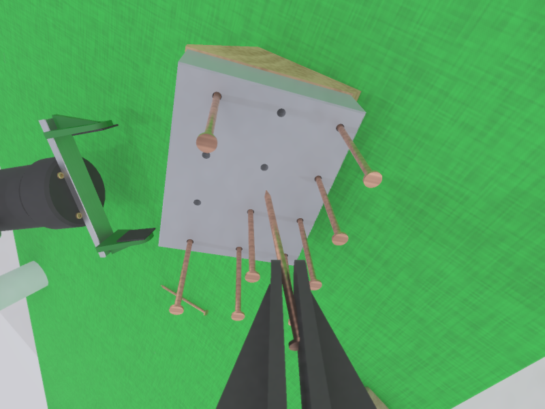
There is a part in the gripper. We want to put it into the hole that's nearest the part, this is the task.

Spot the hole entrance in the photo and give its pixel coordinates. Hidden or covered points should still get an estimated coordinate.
(264, 167)

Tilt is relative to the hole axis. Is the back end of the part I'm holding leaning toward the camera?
No.

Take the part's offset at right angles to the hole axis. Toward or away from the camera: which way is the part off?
Away from the camera

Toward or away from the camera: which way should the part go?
Toward the camera

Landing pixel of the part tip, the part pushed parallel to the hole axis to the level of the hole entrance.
(264, 169)

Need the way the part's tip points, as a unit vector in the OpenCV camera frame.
[-0.15, -0.66, 0.73]

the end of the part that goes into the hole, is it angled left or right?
left

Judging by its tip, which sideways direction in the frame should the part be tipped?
Right

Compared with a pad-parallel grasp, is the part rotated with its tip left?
yes

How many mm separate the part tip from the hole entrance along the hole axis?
17.8 mm

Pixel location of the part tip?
(266, 190)

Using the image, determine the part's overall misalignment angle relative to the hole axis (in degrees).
8
